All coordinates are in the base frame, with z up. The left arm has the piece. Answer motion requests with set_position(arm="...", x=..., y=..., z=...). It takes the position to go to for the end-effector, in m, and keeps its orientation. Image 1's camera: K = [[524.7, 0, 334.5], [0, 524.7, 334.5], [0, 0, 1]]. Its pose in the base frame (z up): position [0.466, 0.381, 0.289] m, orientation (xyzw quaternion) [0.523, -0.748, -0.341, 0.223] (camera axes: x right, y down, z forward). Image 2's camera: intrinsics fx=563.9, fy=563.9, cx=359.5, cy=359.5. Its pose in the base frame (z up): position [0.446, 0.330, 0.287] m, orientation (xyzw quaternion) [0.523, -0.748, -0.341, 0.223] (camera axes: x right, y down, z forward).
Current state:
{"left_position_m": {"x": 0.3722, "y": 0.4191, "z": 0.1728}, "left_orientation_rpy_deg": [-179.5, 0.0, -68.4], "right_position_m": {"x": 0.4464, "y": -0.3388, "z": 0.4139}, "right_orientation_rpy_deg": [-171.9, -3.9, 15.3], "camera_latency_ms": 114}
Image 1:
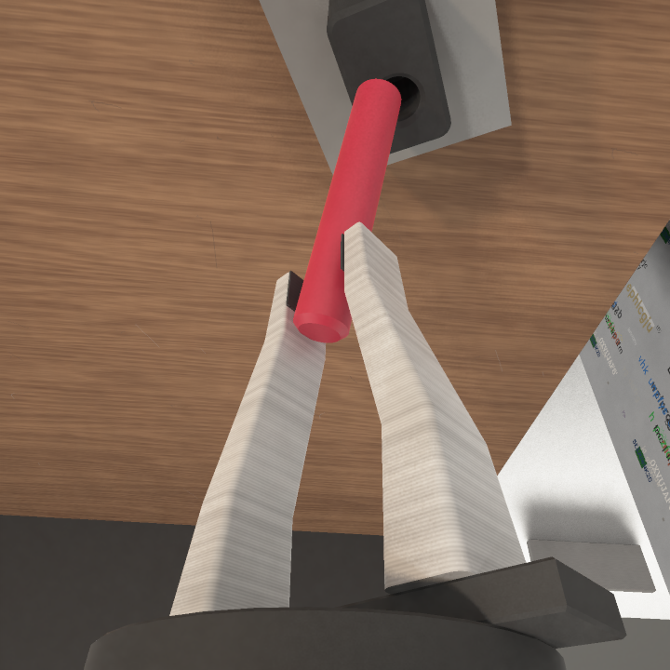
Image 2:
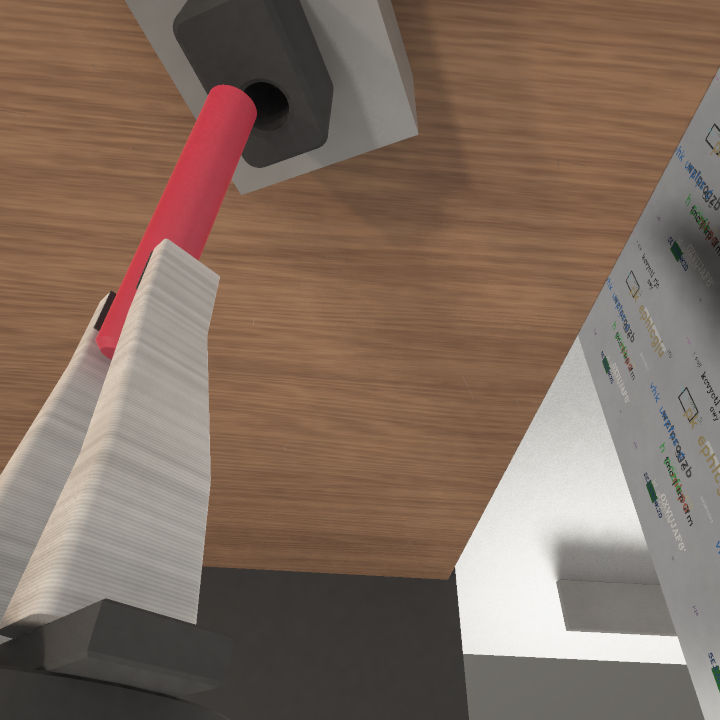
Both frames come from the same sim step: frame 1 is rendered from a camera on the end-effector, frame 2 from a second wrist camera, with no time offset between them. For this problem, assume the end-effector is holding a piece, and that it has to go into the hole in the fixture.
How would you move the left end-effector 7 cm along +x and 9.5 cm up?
set_position(arm="left", x=0.4422, y=0.4191, z=0.2678)
